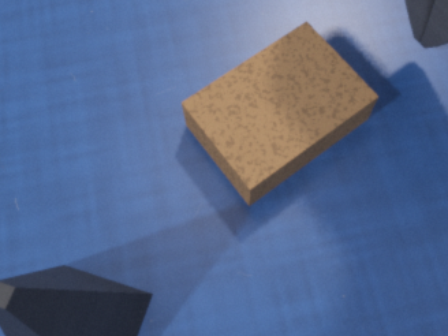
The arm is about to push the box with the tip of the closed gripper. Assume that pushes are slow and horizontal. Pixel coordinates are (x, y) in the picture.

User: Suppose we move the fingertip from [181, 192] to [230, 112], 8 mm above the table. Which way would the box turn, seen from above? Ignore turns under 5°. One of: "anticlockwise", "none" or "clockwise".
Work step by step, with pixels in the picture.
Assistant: In the picture, it goes mostly up.
The center of mass is at [278, 111].
The push's line passes left of the center of mass.
Pushing up, left of the center of mass, turns it clockwise.
Answer: clockwise
